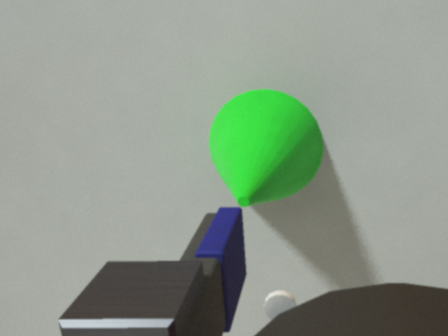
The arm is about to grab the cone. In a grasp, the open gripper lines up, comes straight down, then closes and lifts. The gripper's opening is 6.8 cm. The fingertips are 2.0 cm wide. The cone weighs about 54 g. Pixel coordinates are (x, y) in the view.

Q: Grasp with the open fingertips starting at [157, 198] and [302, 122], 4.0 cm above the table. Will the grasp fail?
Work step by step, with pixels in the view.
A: Way in: clear.
The fingers overlap it by 3.2 cm from their tips.
Width at the pads: 2.6 cm
Once gripped, the pads press on it about 20° from head-on.
Weight: about 54 g
Center of mass: [261, 158], 0.5 cm horizontally from the middle of where it's gripped
The pads can hold that.
Answer: No.
